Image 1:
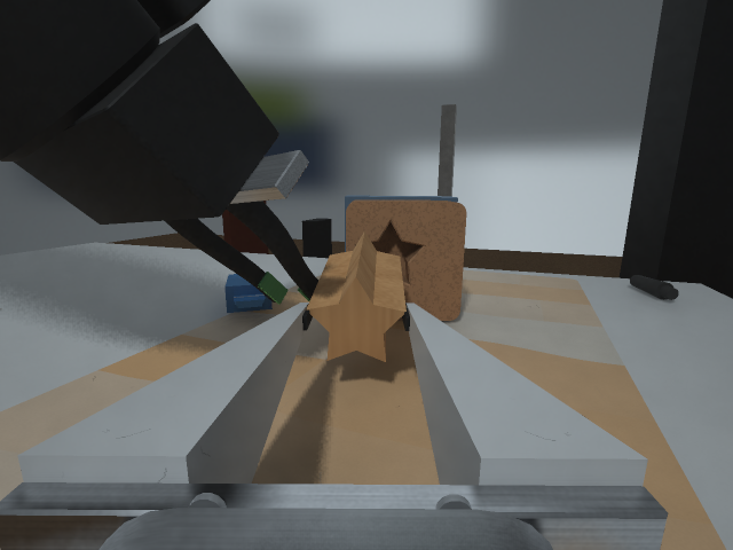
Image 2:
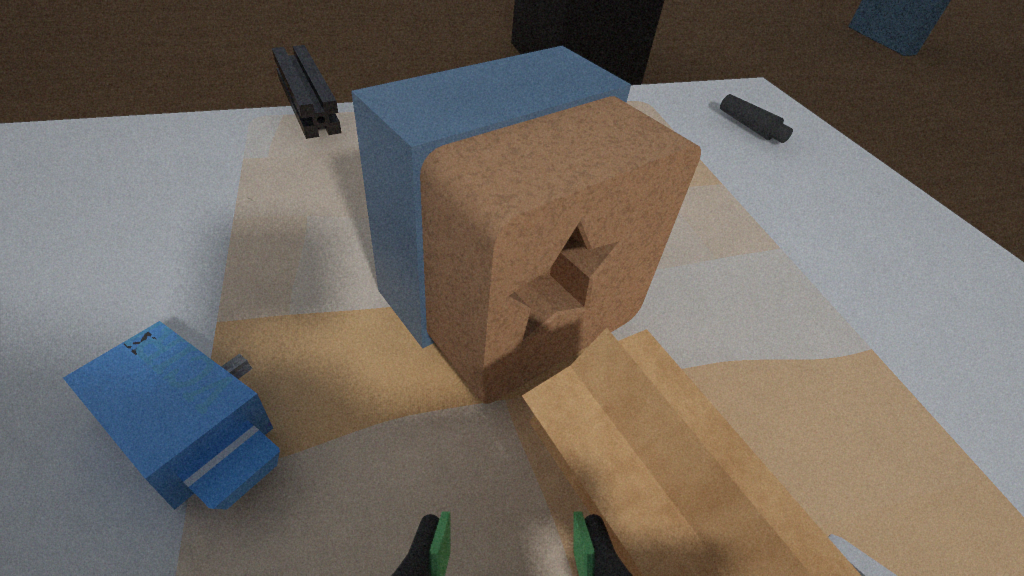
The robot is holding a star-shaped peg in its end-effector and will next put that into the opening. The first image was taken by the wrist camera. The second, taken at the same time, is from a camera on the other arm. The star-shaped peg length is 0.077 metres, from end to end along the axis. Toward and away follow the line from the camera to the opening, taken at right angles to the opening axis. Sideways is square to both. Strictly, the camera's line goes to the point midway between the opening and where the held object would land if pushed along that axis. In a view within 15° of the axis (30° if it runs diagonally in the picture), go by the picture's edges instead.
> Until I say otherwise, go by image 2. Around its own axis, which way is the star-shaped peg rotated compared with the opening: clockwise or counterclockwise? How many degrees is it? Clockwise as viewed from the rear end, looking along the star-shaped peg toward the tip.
0 degrees
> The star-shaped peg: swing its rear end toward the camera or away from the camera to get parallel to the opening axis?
toward
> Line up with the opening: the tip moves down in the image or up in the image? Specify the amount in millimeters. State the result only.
up, 14.8 mm
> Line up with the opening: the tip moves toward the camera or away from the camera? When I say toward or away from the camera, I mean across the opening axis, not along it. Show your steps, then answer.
Tip at [581, 372], opening at [565, 285]
Gap along the axis ≈ 26.8 mm
Pushed straight in, it lands at [521, 310]
Its miss has a component of 13.9 px toward the camera
Scale that way ≈ 1.55 px/mm
Offset = 13.9 / 1.55 = 9.0 mm
So: away
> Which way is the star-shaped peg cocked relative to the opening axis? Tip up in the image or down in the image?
up
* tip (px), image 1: [364, 266]
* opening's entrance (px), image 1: [389, 256]
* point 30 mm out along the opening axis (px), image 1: [393, 265]
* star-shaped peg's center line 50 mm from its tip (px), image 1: [359, 299]
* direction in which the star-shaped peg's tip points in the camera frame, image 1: [0.03, -0.36, 0.93]
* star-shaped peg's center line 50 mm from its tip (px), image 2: [712, 545]
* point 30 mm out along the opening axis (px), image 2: [634, 350]
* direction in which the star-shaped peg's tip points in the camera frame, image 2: [-0.54, -0.72, 0.45]
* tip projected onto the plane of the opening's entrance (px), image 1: [364, 258]
